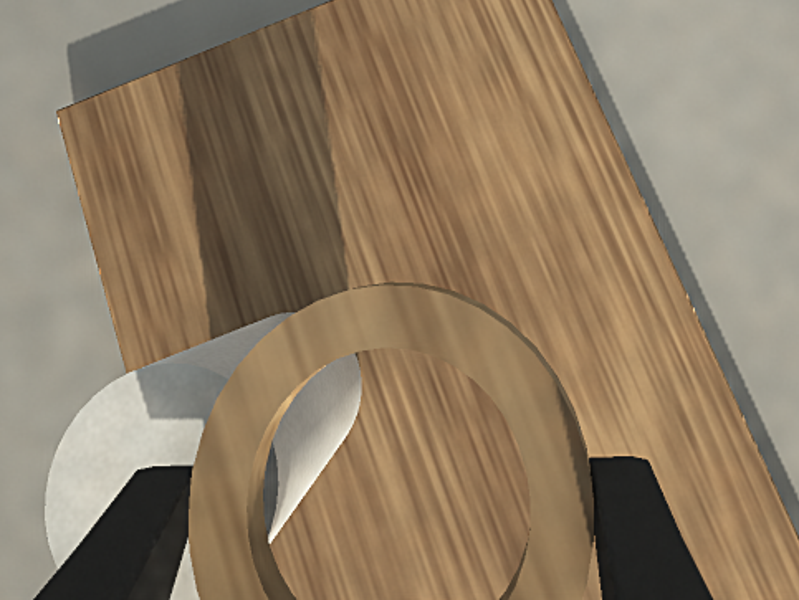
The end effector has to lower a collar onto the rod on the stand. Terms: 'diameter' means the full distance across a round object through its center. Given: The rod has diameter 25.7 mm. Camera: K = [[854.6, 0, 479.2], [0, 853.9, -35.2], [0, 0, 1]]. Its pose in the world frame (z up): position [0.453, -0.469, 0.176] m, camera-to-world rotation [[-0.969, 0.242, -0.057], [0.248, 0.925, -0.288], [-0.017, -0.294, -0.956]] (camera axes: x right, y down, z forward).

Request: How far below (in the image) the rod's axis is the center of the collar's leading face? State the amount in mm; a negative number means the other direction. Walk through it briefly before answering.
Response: Leading end at (395, 489), rod at (161, 490)
Gap along the axis ≈ 4.1 mm
Pushed straight on, it lands at (400, 478)
Its miss has a component of 12.8 px up in the image
Scale that way ≈ 10.34 px/mm
Offset = 12.8 / 10.34 = 1.2 mm
Answer: -1.2
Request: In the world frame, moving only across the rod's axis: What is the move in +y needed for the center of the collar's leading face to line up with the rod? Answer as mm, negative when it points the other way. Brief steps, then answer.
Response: Move right ≈ -26.2 mm, along [-0.97, 0.25, 0.00]
Move down in the image ≈ 1.2 mm, along [0.25, 0.97, 0.00]
y: -26.2 × 0.25 + 1.2 × 0.97 = -5.4 mm
Answer: -5.4
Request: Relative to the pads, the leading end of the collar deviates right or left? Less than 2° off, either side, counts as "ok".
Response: right
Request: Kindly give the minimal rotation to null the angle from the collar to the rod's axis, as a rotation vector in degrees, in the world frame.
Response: [-1, -5, 0]
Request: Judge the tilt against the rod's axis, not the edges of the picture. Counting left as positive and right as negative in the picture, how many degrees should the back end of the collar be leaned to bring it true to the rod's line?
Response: -5°
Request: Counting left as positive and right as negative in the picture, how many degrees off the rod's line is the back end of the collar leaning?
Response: 5°
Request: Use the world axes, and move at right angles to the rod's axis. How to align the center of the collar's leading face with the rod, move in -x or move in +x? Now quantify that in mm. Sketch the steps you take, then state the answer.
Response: Move right ≈ -26.2 mm, along [-0.97, 0.25, 0.00]
Move down in the image ≈ 1.2 mm, along [0.25, 0.97, 0.00]
x: -26.2 × -0.97 + 1.2 × 0.25 = 25.7 mm
Answer: +x, 25.7 mm
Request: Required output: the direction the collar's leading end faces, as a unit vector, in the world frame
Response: [-0.09, 0.01, -1.00]
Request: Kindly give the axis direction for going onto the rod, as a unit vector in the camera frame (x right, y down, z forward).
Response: [0.02, 0.29, 0.96]
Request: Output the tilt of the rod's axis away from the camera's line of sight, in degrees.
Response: 23°
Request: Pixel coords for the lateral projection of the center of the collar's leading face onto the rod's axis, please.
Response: (147, 502)
